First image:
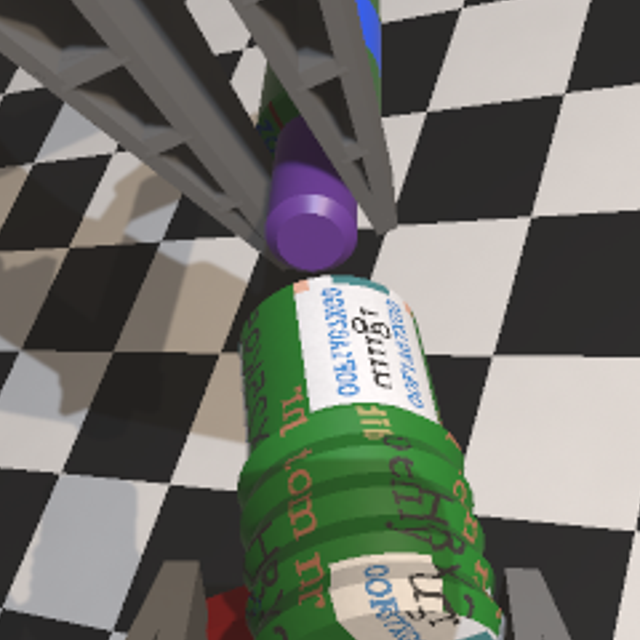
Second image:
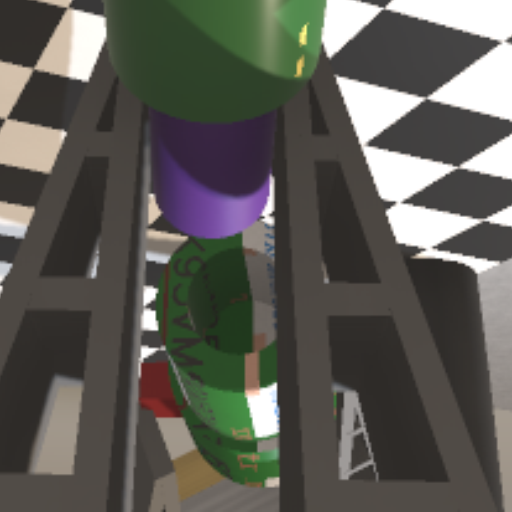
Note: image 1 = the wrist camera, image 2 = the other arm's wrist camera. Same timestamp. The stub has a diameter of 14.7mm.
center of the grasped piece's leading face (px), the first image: (329, 345)
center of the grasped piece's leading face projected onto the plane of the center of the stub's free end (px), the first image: (334, 232)
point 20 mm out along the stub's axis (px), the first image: (304, 324)
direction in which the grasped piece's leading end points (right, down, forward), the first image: [-0.13, -0.78, 0.62]
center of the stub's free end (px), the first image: (310, 242)
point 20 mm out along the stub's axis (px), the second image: (209, 273)
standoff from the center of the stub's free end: 27 mm

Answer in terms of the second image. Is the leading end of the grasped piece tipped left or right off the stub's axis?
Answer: left

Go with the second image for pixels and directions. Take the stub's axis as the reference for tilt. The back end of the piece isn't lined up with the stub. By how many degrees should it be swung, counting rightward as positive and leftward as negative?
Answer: -6°
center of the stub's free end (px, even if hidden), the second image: (211, 193)
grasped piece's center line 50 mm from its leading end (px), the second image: (261, 403)

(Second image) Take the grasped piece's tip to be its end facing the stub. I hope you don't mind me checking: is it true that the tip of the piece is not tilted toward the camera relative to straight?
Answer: No

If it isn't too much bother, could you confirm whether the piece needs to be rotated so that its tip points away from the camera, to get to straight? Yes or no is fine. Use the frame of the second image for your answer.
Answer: Yes
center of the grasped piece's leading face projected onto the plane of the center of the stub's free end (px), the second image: (245, 195)

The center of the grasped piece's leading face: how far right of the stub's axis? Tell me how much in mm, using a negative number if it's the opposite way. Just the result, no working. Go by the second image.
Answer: 4
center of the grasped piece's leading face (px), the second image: (239, 299)
